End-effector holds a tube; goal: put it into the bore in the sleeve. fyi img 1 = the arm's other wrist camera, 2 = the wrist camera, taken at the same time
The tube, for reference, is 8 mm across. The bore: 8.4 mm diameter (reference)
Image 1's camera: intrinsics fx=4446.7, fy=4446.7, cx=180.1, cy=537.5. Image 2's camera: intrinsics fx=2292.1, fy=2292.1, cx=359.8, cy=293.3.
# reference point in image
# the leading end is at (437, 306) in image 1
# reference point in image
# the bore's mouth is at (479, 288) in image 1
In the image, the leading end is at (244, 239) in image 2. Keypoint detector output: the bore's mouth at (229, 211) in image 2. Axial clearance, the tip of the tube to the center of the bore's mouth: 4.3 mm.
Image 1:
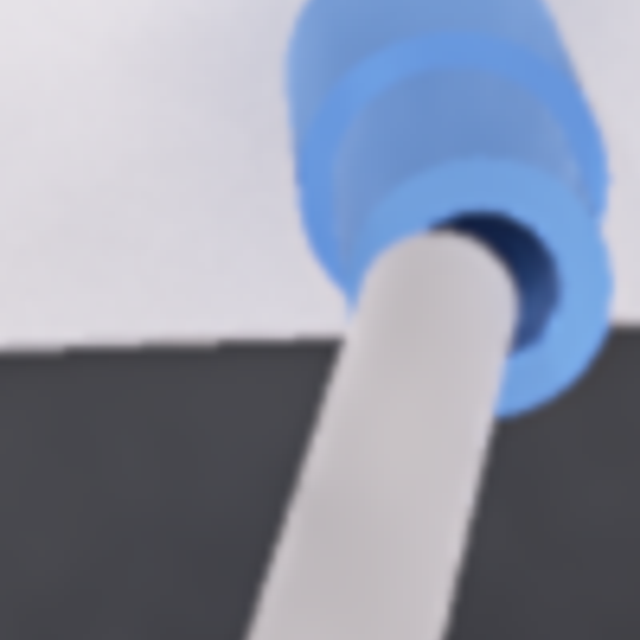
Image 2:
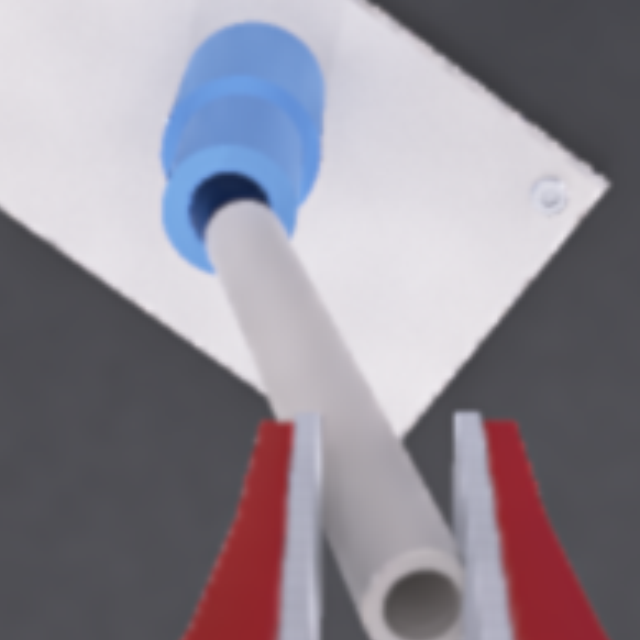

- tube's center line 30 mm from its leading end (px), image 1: (373, 538)
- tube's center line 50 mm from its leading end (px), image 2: (329, 415)
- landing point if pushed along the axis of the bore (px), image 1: (433, 285)
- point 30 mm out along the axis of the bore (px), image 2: (211, 300)
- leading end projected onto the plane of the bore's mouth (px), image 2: (246, 227)

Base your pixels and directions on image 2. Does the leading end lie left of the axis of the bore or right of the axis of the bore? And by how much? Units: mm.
right, 2 mm

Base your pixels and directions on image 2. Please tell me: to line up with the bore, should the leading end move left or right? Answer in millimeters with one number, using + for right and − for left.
-2

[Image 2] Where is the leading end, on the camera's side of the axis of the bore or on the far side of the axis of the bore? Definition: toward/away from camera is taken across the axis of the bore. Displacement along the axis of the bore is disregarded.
far side

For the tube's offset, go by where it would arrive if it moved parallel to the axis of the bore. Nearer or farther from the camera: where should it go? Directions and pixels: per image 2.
nearer

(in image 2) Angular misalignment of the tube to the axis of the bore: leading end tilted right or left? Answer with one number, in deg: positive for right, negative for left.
-11

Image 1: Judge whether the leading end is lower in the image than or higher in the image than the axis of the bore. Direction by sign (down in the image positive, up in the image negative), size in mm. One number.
0

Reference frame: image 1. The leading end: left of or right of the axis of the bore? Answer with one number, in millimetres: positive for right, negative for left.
-2

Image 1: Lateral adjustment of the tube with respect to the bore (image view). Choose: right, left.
Right

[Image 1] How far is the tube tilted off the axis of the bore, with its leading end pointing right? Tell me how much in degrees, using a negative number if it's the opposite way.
9

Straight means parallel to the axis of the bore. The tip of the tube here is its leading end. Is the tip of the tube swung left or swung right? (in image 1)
It's swung right.
